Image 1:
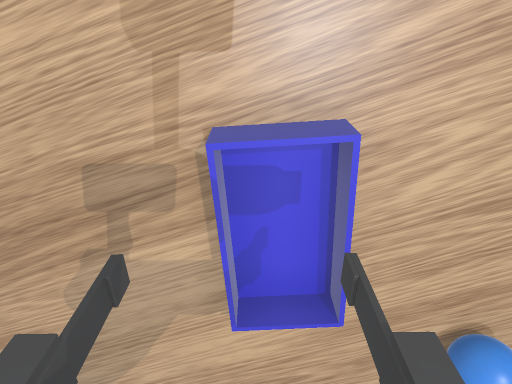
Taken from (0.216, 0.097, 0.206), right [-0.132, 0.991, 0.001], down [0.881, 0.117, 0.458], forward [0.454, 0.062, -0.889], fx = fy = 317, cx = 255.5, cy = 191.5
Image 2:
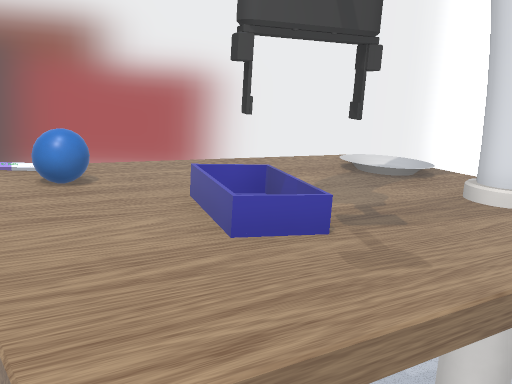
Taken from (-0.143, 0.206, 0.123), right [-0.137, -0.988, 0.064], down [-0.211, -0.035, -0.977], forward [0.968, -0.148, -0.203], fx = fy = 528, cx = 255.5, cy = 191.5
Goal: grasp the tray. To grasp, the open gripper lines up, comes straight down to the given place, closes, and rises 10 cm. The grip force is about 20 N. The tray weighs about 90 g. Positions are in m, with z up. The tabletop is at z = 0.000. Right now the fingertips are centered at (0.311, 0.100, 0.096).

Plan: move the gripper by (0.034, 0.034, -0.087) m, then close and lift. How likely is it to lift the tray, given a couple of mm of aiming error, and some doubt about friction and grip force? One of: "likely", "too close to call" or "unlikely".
likely
